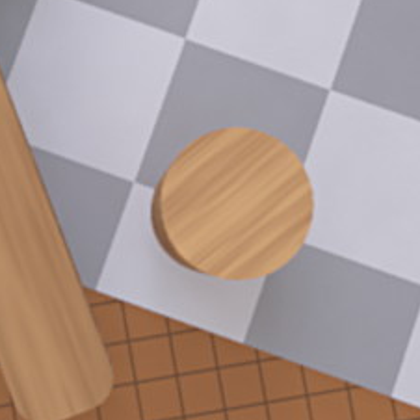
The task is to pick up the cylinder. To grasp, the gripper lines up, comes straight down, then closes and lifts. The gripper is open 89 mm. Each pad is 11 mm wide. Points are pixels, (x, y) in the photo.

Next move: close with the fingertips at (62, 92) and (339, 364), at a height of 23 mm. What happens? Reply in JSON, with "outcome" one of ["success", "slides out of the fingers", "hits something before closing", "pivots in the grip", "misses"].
{"outcome": "success"}
